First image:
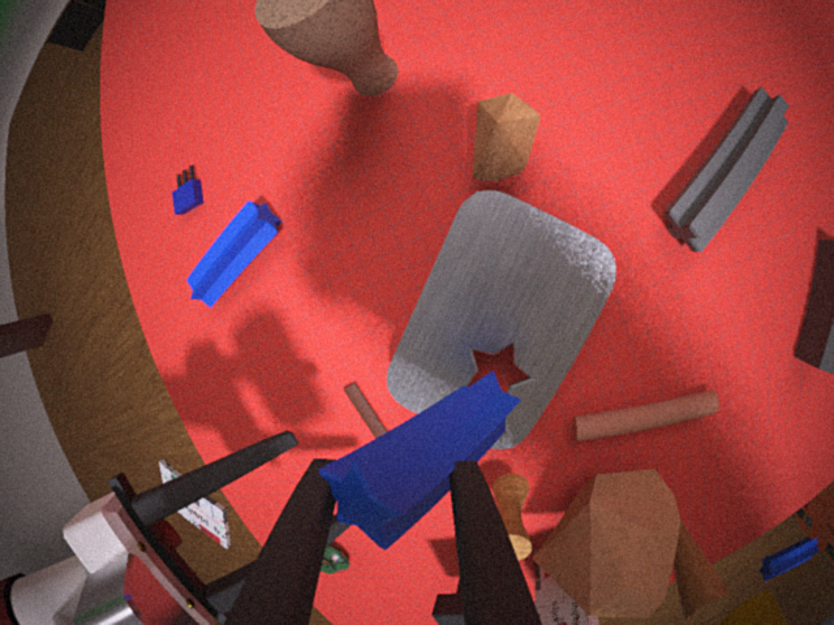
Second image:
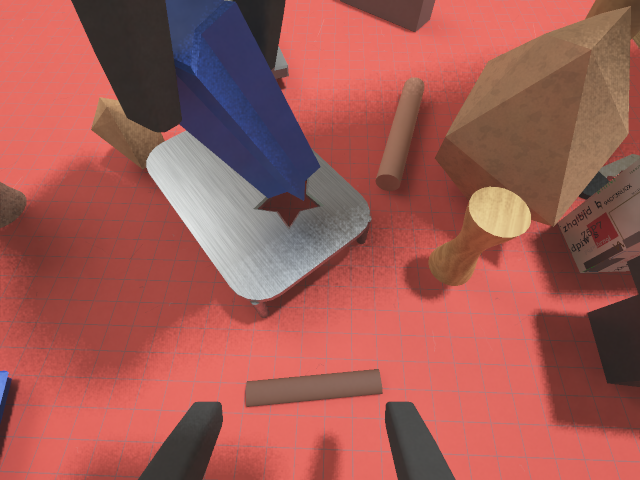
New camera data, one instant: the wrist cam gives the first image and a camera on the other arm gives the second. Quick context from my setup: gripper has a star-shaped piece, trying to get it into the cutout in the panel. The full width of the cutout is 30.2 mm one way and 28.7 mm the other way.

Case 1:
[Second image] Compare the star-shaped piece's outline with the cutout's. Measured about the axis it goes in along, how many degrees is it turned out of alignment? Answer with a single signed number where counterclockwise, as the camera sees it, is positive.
+23 degrees
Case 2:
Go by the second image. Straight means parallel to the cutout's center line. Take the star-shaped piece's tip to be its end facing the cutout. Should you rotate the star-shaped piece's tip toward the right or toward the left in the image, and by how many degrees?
Toward the left, 14°
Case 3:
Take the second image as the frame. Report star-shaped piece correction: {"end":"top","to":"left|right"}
{"end":"top","to":"right"}
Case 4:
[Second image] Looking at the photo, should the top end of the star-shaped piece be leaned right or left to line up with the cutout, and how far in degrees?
Right, 14°
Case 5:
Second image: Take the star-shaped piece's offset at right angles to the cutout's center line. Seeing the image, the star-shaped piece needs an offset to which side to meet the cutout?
The left
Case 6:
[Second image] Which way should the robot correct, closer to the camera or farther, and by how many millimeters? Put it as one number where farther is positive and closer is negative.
+3.8 mm
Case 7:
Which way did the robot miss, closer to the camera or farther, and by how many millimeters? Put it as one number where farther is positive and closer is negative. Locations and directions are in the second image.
-3.8 mm
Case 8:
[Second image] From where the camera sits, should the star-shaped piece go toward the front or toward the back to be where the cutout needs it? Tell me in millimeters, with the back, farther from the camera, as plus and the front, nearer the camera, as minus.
+3.8 mm
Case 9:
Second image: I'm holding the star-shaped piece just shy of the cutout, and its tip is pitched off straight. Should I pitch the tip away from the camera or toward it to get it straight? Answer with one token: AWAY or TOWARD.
TOWARD
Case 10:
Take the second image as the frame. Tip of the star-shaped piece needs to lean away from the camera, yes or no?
No
